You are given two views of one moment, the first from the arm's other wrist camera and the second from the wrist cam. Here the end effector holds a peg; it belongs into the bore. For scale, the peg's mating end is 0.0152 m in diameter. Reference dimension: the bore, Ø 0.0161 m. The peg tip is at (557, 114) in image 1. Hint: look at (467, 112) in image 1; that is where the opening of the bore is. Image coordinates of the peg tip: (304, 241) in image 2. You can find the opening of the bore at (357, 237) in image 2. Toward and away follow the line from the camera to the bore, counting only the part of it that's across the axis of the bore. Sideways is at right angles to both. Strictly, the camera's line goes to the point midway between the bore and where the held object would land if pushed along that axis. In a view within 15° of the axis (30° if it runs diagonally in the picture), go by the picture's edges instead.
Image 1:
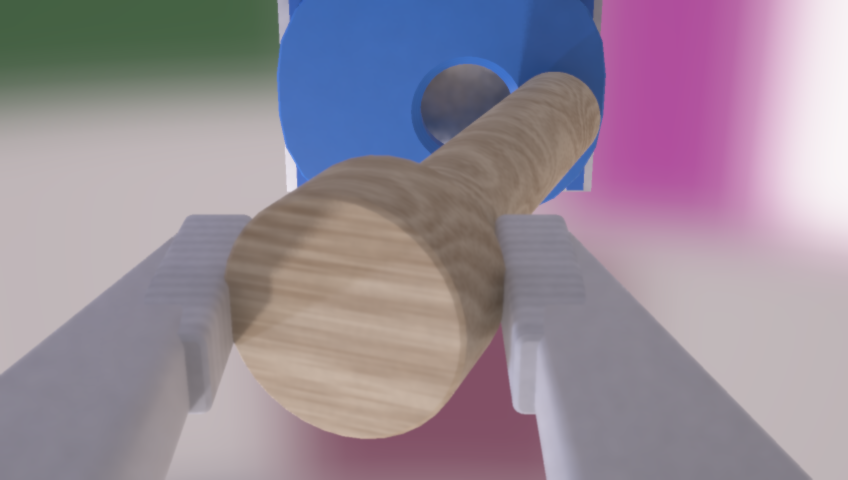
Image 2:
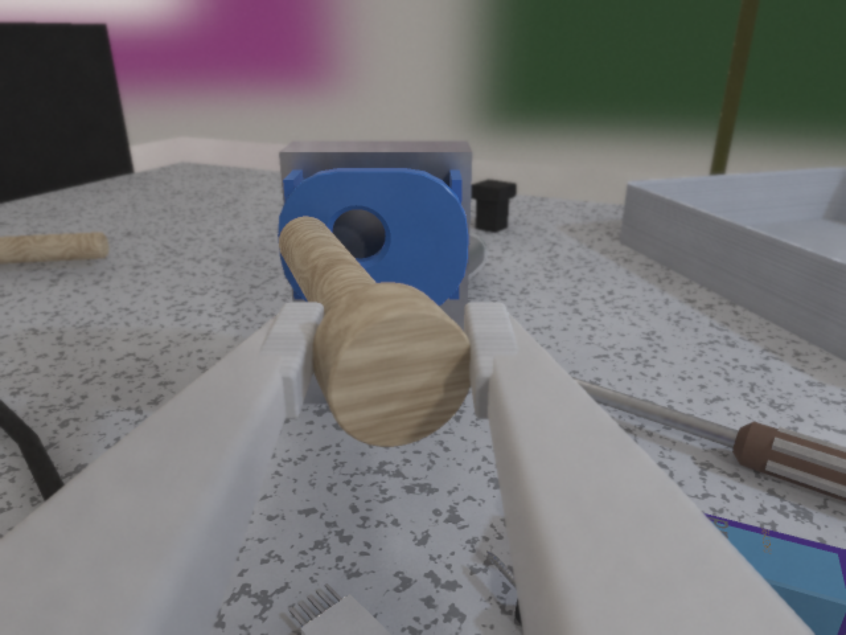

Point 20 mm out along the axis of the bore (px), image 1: (472, 145)
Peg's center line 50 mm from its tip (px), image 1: (459, 207)
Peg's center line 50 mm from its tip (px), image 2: (349, 304)
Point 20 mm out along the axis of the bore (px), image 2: (350, 260)
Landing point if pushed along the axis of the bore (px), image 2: (305, 238)
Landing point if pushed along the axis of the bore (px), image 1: (556, 110)

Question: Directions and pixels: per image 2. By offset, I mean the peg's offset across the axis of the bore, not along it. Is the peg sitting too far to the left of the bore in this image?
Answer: Yes

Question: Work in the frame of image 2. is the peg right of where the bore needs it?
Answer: no

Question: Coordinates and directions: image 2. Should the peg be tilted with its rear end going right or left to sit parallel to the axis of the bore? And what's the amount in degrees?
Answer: Left, 19 deg

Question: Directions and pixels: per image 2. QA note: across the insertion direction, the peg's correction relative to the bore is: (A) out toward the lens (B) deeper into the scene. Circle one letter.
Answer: A

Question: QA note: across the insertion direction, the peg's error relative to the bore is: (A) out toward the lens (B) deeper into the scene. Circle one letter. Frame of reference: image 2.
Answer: B
